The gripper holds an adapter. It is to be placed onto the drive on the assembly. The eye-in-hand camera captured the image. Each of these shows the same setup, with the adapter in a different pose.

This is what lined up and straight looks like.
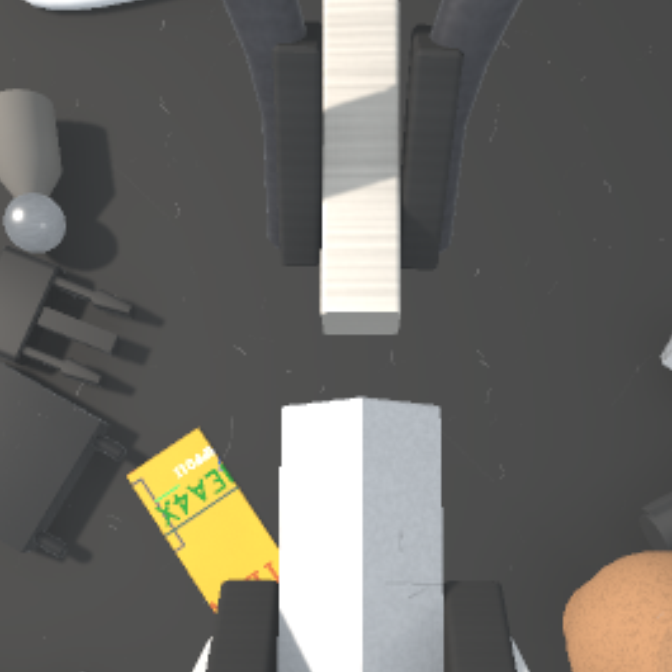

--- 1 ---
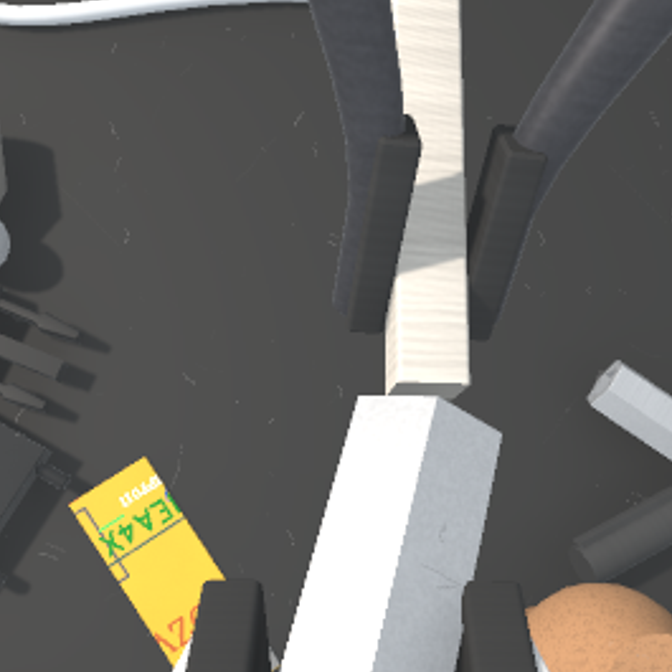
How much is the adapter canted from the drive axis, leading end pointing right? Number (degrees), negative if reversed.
13
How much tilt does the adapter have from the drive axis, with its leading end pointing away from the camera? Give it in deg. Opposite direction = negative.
16
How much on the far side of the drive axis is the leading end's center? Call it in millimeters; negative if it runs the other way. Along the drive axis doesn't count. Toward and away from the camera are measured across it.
-1.3
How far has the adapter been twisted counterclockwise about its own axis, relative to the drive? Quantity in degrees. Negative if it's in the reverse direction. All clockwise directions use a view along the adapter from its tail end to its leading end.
5
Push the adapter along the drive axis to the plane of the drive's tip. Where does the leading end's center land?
[423, 388]

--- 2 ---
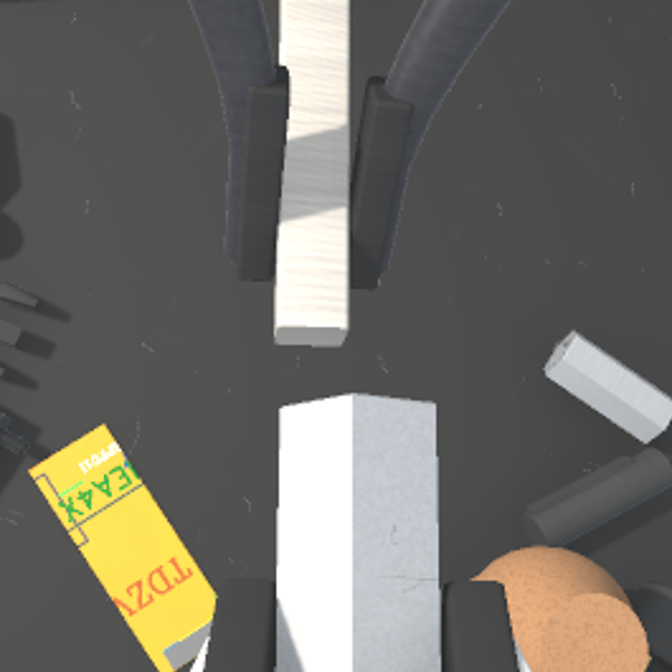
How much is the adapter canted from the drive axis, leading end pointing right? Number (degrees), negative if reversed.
0
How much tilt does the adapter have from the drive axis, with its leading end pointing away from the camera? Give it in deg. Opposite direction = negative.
4
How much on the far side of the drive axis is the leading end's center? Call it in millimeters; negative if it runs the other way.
-9.6
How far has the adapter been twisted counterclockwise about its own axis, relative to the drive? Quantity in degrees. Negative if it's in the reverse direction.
14
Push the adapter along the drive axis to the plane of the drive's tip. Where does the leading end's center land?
[361, 316]

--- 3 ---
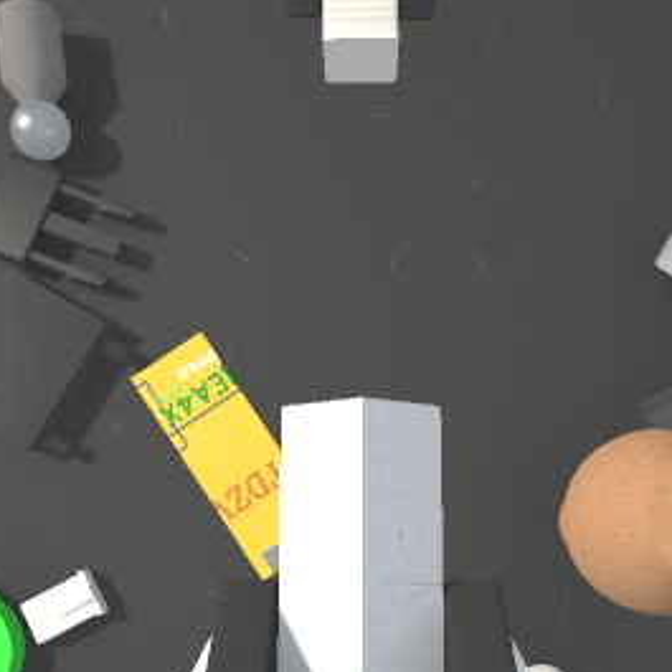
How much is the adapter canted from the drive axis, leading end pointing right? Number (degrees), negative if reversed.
0
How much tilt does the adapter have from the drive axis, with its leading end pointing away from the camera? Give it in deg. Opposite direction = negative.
0
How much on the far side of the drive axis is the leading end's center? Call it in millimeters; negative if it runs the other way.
-0.1
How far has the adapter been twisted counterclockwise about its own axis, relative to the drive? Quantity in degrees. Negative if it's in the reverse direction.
0
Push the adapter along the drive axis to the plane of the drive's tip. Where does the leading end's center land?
[360, 61]

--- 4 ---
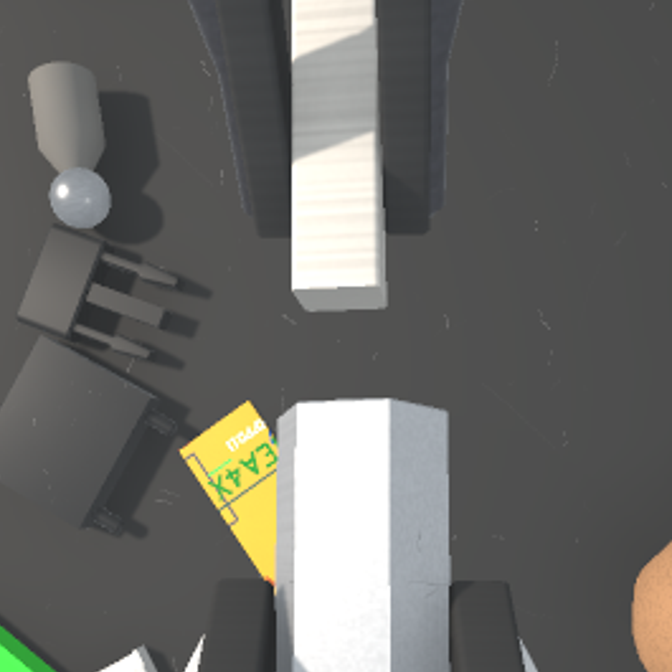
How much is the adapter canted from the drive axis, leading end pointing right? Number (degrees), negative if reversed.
1
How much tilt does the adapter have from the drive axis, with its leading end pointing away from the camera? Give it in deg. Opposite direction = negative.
3
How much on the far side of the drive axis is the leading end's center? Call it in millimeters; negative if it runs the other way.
9.6
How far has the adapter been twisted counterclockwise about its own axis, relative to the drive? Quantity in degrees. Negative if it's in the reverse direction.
-24
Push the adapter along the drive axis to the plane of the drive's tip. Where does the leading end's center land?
[359, 320]
